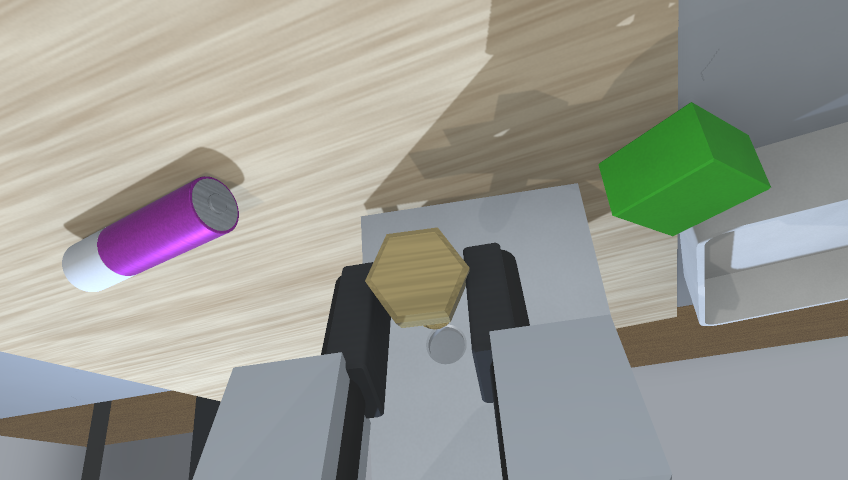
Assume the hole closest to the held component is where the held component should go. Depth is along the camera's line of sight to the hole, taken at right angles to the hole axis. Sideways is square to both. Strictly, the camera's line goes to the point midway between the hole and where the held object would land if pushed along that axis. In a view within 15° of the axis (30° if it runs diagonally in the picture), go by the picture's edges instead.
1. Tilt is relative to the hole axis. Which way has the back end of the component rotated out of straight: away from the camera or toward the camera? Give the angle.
Toward the camera, 13°
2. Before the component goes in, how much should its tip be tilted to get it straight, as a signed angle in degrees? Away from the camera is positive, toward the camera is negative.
-13°
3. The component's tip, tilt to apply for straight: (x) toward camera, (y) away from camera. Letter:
x
